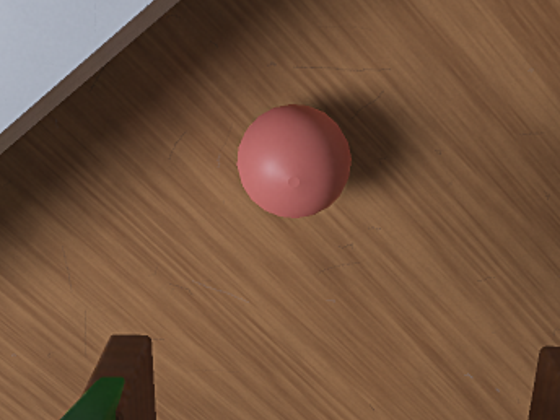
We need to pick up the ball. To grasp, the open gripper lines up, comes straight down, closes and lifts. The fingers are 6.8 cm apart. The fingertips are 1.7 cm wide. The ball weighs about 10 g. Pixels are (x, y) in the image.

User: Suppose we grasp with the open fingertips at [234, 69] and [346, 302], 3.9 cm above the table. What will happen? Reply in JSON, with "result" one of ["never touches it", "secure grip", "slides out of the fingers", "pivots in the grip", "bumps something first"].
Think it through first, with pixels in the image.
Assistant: Way in: clear.
Between the pads: nothing. They close 0.7 cm short of it.
Answer: {"result": "never touches it"}
